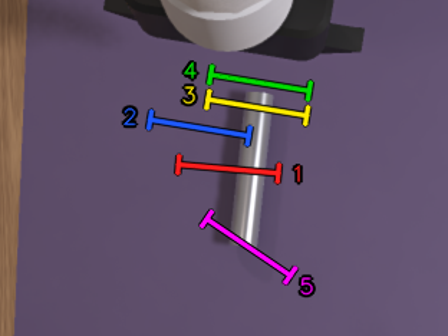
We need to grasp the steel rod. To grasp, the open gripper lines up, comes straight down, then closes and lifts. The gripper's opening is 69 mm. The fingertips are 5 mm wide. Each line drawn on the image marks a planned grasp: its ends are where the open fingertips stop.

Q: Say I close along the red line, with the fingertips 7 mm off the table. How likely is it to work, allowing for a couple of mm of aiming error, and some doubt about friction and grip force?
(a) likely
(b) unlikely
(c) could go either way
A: a
